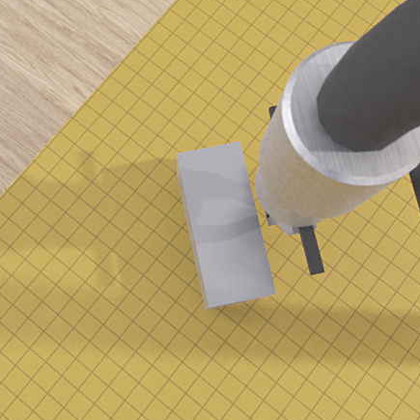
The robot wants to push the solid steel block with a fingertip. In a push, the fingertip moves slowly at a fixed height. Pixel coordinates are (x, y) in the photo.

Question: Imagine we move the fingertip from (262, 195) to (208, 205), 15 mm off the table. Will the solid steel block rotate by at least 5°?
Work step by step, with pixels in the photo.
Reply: In the photo, it goes mostly left.
The center of mass is at (221, 228). Projected to the push's height, it's at (220, 232).
The push's line passes above the center of mass.
Pushing left, above the center of mass, turns it counterclockwise.
Answer: Yes.
